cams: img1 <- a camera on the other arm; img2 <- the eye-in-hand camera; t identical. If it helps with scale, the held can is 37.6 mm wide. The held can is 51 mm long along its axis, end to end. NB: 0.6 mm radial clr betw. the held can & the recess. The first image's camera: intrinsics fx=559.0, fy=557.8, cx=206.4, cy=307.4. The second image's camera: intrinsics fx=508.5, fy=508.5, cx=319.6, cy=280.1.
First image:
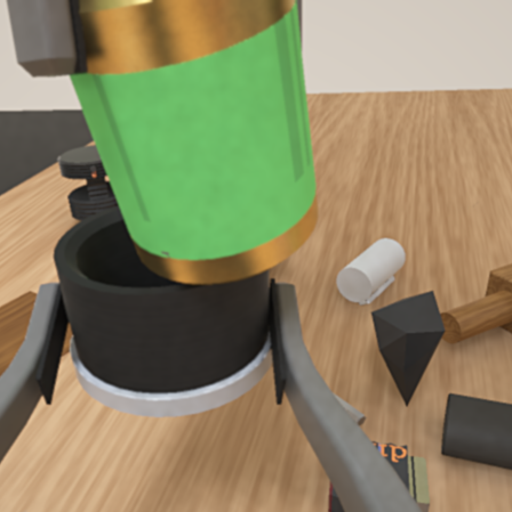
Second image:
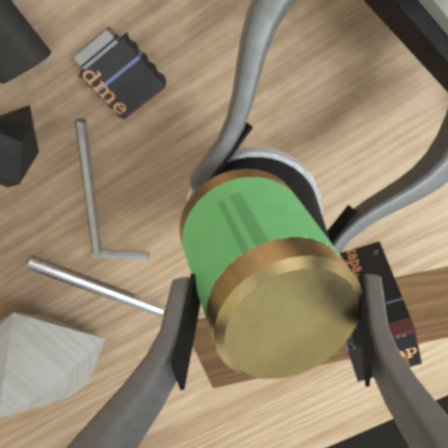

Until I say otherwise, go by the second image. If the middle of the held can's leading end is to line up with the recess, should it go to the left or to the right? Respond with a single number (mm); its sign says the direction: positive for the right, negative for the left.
5.6
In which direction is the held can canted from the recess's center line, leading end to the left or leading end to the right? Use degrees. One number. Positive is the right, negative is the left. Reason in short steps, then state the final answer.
Leading end at (240, 223)
50 mm back along its center line: (293, 325)
If it were straight, that would be at (247, 335)
The difference has a component of 46.6 px to the right
At about 4.25 px/mm, that's 46.6 / 4.25 = 11.0 mm
Its tail end leans asin(11.0 / 50) = 13° that way, so its leading end points to the left
=> -13
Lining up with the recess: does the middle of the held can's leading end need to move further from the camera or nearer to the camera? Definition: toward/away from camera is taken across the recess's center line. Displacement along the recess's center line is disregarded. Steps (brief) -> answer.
The second image: leading end at (240, 223), recess at (260, 254)
The first image: leading end at (226, 230), recess at (161, 238)
Let g be the gap along the axis, d the offset away from the second image's camera, and s the offset to the right in the second image
s ≈ -5.6 mm
In the second image it looks -10.3 mm out along the axis: 0.58 g + 0.82 d + 0.02 s = -10.3
In the first image it looks 0.0 mm out along the axis: 0.9 g + 0.35 d - 0.25 s = 0.0
Solving: g = 4.5 mm, d = -15.6 mm
=> further
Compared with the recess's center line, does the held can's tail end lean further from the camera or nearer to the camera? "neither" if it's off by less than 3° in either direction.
neither
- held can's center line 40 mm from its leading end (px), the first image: (177, 27)
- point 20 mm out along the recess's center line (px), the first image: (149, 149)
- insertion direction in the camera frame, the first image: [0.07, 0.83, 0.55]
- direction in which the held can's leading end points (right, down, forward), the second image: [-0.37, -0.57, 0.73]
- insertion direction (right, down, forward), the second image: [-0.16, -0.61, 0.77]
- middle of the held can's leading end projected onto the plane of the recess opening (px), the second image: (239, 215)
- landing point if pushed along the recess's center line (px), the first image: (227, 249)
